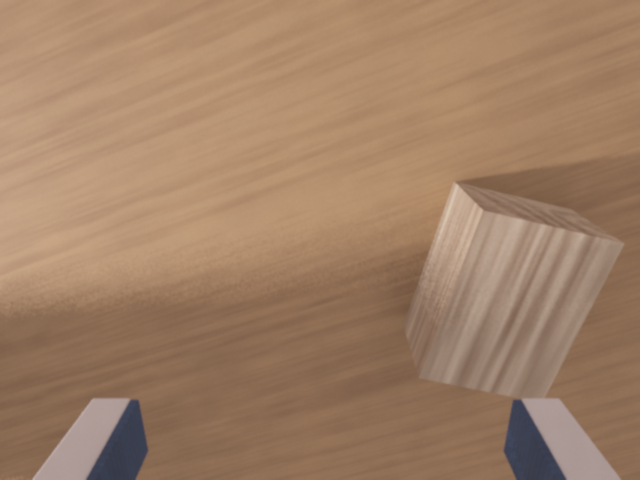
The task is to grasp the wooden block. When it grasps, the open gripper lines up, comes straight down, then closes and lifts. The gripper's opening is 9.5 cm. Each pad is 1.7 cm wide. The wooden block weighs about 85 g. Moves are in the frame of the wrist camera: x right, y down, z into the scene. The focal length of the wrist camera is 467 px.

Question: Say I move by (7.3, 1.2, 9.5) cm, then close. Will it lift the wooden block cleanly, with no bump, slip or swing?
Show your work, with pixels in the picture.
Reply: Open fingertips: (378, 370) and (583, 370)
Their height above the table: 0.9 cm
Way in: clear.
The fingers overlap it by 2.9 cm from their tips.
They meet a corner or a slope.
That's too steep for friction to hold.
Answer: No

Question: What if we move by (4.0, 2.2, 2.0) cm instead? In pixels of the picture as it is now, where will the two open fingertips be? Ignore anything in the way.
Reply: (300, 470) and (612, 471)

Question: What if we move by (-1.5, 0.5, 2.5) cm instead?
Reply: (125, 408) and (426, 408)

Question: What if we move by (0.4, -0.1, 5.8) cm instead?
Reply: (211, 363) and (457, 363)

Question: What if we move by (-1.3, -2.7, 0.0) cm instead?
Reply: (93, 322) and (455, 321)

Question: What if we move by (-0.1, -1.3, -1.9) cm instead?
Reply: (109, 399) and (538, 399)

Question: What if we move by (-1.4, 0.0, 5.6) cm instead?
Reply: (163, 366) and (411, 366)

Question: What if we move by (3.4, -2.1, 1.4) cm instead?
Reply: (277, 333) and (604, 332)
